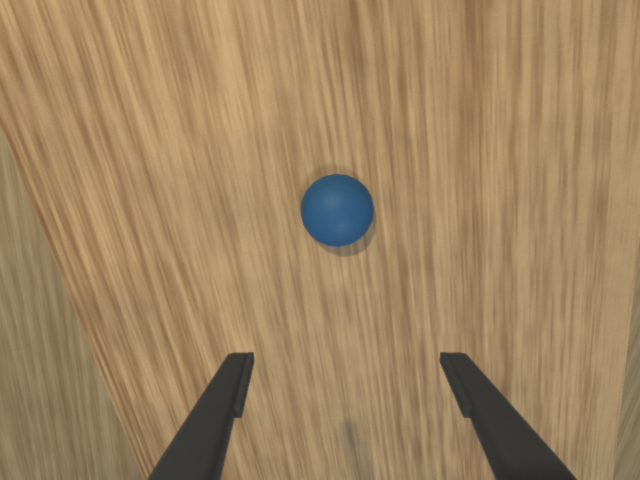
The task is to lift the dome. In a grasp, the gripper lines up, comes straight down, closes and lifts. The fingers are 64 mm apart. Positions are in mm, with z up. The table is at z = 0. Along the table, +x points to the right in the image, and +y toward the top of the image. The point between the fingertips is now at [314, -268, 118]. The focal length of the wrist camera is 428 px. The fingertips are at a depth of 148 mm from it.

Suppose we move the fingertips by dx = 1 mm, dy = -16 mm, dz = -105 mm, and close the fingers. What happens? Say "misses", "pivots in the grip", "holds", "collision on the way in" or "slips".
misses
